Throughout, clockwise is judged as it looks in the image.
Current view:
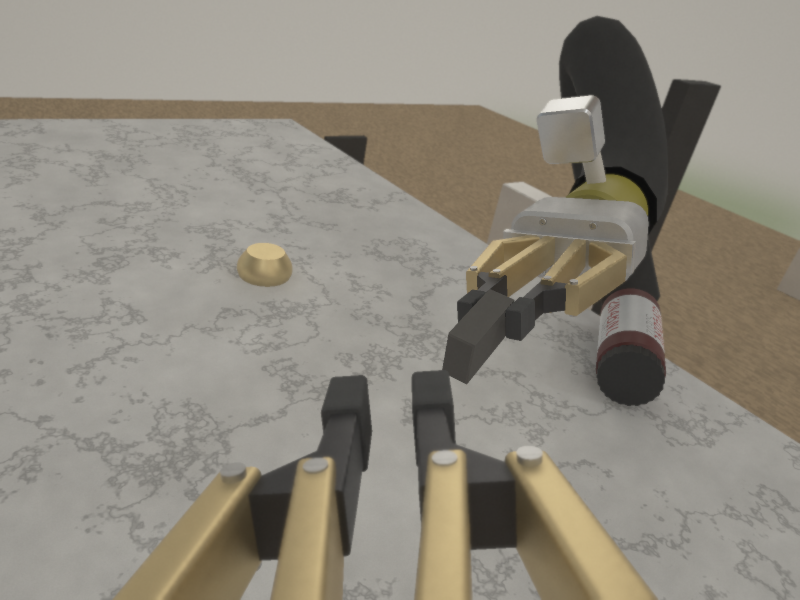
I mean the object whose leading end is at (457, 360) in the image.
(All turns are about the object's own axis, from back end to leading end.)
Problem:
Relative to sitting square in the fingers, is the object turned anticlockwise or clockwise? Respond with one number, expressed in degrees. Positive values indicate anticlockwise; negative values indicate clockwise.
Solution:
-16
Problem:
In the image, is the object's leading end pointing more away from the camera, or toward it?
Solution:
toward
